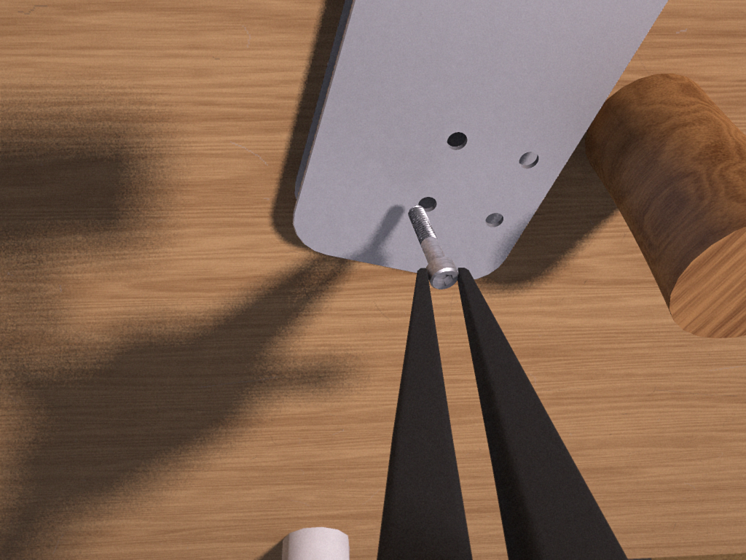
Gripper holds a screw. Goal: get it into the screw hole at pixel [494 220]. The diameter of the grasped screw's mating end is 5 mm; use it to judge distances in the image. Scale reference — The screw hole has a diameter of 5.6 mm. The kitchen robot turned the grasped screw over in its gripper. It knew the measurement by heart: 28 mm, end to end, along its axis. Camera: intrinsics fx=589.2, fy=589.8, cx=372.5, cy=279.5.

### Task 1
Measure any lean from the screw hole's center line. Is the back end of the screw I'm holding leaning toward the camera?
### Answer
No.
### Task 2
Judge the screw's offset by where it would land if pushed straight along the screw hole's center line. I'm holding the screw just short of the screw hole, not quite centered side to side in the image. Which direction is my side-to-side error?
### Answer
Leftward.
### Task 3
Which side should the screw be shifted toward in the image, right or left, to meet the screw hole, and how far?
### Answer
Right, 21.8 mm
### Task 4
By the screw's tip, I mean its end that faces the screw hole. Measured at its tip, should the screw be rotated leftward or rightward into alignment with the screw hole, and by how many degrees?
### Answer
Rightward, 8.5°
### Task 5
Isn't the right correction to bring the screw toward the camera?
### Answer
No
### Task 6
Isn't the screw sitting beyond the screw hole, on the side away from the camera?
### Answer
No
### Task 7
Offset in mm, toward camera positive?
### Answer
18.2 mm
